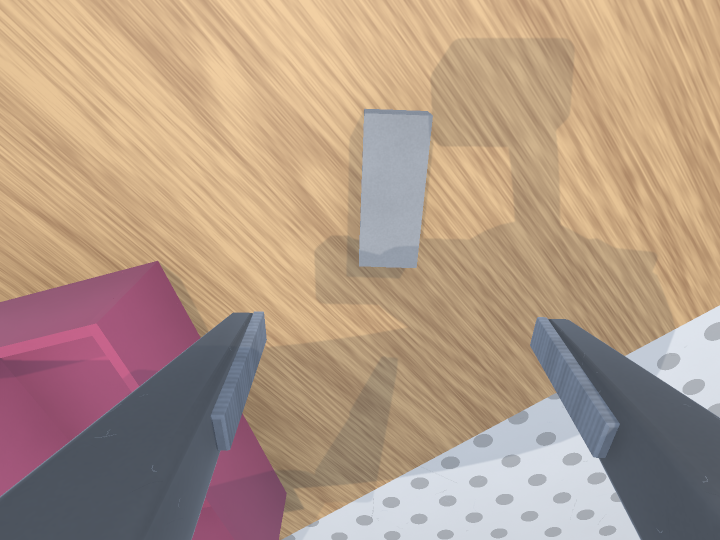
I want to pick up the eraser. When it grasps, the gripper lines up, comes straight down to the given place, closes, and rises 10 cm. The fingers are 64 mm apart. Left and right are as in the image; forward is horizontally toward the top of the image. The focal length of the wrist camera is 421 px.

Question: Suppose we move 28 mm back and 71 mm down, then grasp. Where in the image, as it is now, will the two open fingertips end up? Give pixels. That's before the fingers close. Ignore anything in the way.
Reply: (308, 282) and (461, 285)

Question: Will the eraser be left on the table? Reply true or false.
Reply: true
